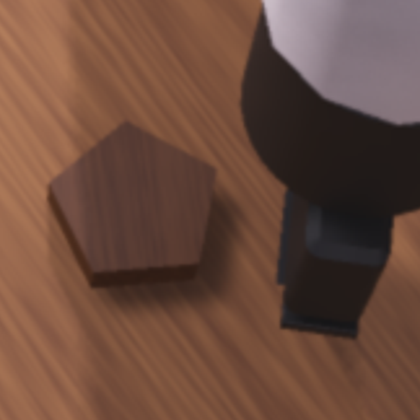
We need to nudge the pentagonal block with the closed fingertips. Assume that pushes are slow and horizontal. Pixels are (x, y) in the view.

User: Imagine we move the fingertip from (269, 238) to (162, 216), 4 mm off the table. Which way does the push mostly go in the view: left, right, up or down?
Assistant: left

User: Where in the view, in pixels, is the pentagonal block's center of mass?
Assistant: (134, 209)

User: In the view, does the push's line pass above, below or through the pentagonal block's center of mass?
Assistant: Through it

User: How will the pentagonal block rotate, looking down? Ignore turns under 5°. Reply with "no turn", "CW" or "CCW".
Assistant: no turn
